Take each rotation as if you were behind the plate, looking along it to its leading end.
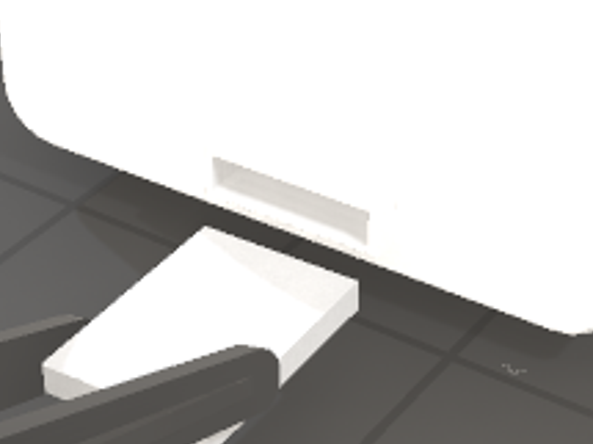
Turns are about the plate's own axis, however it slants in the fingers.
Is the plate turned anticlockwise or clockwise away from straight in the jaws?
clockwise

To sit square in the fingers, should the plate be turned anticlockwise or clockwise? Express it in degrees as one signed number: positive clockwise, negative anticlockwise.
-13
